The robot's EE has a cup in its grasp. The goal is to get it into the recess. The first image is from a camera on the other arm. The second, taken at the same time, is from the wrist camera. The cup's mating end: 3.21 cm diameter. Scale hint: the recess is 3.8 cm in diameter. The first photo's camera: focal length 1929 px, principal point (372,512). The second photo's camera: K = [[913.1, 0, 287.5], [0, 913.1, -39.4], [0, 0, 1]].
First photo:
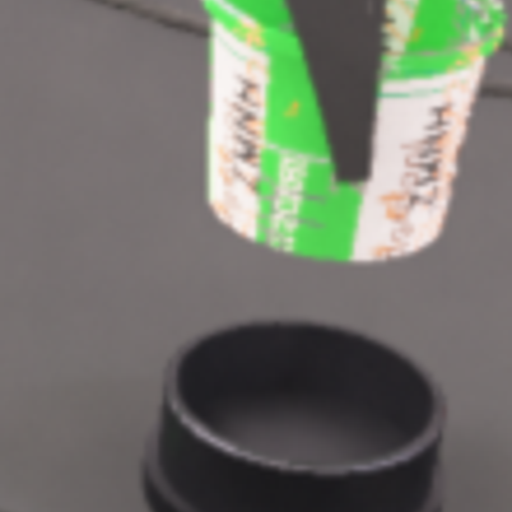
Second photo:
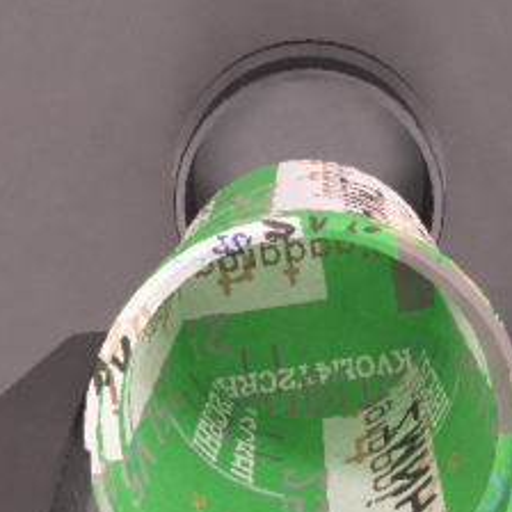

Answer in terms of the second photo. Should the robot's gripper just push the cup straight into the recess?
Yes. It's lined up and straight, so push it straight in.
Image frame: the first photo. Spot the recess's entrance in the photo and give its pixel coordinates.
(306,388)
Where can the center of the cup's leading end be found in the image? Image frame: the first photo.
(325,202)
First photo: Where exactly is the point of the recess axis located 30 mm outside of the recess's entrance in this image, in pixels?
(332,202)
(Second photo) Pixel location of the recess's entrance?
(308,204)
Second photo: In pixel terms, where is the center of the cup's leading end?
(306,292)
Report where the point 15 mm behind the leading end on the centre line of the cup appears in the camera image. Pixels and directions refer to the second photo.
(307,354)
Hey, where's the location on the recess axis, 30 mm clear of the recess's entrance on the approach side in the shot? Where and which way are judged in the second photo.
(308,286)
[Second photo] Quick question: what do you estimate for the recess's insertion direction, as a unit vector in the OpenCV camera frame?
[0.02, -0.06, 1.00]
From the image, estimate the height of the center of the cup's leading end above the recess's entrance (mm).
29.8
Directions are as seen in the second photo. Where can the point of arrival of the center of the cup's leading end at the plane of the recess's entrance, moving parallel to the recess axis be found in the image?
(307,210)
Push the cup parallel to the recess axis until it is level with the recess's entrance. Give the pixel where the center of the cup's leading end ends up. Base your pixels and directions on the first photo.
(300,387)
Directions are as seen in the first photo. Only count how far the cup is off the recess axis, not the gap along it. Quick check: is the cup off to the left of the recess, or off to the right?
It's off to the left.
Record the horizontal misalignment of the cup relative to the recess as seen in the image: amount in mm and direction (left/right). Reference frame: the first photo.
0.9 mm left
